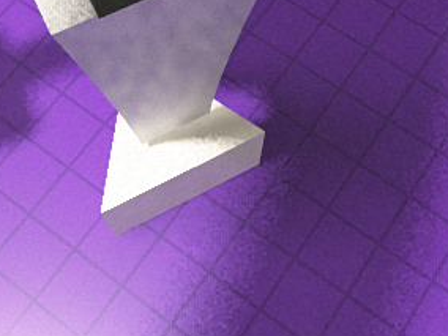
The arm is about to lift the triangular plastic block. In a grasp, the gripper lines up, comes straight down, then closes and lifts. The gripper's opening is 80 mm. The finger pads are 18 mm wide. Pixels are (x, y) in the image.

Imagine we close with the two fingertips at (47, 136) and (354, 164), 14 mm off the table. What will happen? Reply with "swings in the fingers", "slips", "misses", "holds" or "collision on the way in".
holds
